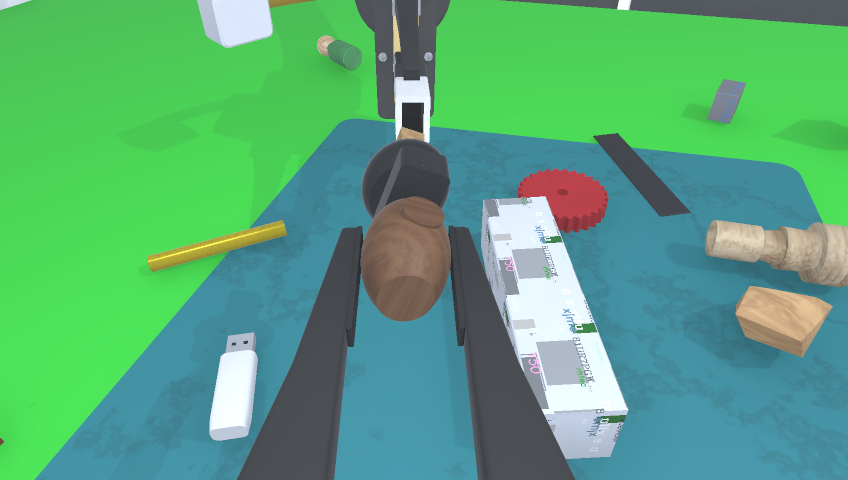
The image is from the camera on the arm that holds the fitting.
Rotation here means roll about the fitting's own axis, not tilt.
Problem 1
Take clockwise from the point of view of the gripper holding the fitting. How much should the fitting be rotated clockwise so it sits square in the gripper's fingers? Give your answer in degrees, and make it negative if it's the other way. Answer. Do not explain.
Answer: -20
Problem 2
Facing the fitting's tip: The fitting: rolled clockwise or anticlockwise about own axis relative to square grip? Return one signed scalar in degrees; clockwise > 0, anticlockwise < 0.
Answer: -20
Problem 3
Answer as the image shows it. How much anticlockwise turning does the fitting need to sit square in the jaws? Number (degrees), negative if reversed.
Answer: 20
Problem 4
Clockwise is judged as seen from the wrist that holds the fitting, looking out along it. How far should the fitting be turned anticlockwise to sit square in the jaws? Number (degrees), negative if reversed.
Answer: 20
